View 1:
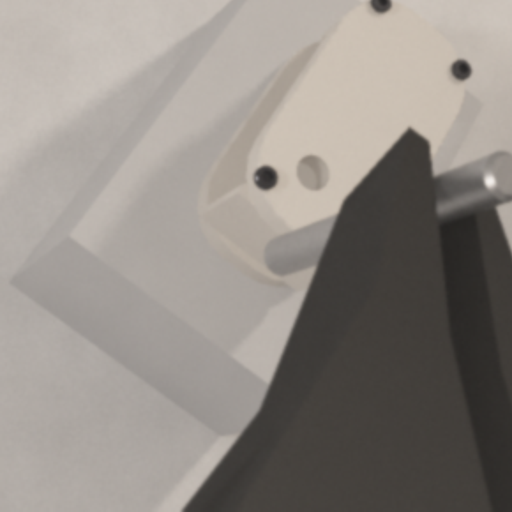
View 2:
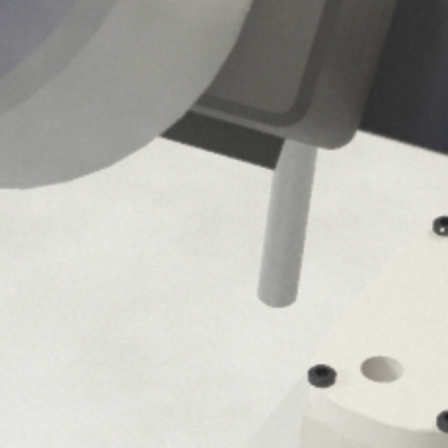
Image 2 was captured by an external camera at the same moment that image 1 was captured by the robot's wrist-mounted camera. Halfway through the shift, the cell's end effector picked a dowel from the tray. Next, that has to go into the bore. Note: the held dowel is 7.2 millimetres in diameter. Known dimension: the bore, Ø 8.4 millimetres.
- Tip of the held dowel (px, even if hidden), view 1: [279, 256]
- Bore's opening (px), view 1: [313, 172]
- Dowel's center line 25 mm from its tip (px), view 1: [346, 233]
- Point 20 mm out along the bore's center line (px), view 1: [352, 149]
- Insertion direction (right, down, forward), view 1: [-0.50, 0.36, 0.79]
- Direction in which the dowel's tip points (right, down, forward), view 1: [-0.54, 0.33, 0.78]
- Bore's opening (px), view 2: [382, 369]
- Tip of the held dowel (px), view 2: [276, 298]
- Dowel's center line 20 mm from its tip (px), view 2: [288, 208]
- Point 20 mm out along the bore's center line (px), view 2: [390, 285]
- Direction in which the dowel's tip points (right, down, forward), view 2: [-0.14, 0.85, 0.51]
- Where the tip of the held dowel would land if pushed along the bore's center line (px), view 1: [204, 292]
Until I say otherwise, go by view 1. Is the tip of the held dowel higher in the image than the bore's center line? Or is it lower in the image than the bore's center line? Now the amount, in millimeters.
11.9 mm lower
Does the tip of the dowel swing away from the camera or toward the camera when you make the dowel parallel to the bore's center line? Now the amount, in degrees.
1.5° away
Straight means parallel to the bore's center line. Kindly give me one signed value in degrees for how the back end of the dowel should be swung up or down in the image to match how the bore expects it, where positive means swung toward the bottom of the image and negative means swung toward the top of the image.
-2.8°
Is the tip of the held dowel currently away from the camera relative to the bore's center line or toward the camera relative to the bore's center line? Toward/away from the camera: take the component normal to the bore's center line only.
Toward
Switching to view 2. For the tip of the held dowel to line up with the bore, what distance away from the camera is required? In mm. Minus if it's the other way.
32.2
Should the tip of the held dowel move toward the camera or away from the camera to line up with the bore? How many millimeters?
32.2 mm away
